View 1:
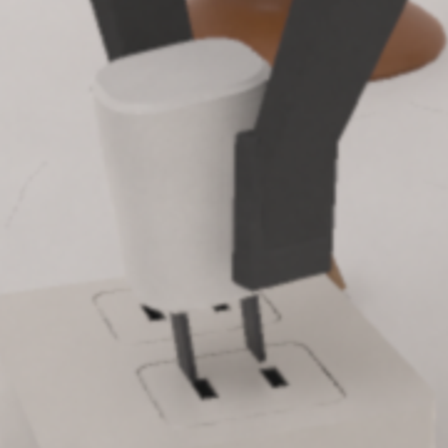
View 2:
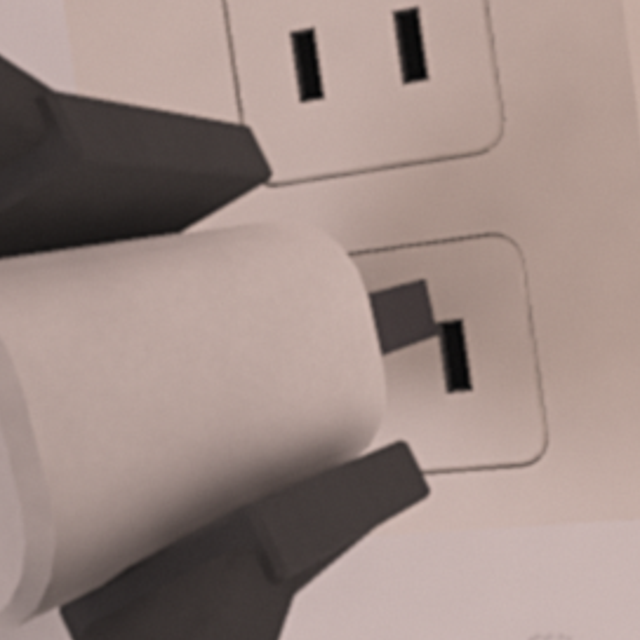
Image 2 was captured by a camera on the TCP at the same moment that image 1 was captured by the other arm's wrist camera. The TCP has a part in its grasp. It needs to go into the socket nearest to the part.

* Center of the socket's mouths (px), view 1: (239, 383)
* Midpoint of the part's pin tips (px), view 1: (222, 365)
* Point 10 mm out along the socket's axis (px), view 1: (237, 330)
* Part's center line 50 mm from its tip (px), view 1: (182, 94)
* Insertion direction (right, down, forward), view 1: [0.01, 0.86, 0.51]
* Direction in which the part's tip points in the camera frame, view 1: [0.10, 0.80, 0.59]
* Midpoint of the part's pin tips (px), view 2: (379, 315)
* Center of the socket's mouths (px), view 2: (402, 361)
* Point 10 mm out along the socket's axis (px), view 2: (354, 376)
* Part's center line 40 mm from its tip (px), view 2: (62, 412)
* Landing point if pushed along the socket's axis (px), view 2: (384, 314)
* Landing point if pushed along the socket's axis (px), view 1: (223, 371)
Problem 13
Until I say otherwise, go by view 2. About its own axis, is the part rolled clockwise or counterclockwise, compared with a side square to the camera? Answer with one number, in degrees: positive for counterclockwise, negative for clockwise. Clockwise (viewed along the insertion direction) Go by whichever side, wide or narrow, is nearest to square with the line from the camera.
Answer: -6
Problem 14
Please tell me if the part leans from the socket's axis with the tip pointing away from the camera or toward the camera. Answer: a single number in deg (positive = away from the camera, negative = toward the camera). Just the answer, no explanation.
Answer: -7
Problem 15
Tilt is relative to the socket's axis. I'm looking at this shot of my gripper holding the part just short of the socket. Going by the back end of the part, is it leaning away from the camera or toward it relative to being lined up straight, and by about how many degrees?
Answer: Away from the camera, 7°
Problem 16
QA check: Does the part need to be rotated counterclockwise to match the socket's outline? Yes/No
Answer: No
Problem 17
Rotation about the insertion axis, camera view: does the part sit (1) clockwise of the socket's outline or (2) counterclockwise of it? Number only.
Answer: 2
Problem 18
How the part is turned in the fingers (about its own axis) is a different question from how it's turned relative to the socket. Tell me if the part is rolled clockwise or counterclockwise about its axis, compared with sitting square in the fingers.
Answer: Clockwise
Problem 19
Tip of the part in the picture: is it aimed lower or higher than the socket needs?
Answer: higher
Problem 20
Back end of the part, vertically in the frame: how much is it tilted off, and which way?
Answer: 3°, down
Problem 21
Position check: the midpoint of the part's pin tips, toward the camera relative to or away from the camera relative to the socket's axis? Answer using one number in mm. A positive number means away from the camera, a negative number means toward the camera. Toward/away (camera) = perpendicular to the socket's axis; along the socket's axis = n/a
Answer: +1
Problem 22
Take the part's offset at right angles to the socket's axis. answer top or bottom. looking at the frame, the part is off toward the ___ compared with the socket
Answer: top
